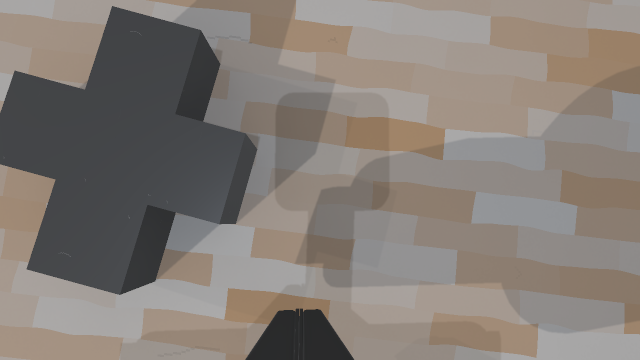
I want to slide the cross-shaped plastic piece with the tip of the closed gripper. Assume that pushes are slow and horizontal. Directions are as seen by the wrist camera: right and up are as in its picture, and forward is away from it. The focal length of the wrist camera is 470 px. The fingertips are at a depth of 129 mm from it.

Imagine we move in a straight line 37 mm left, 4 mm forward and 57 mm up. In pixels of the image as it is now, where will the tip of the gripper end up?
[168, 117]

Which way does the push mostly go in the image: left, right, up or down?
up

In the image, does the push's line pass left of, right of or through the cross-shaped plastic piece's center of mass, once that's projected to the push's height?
Right of it

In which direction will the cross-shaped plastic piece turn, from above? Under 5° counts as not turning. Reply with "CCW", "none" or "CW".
CCW
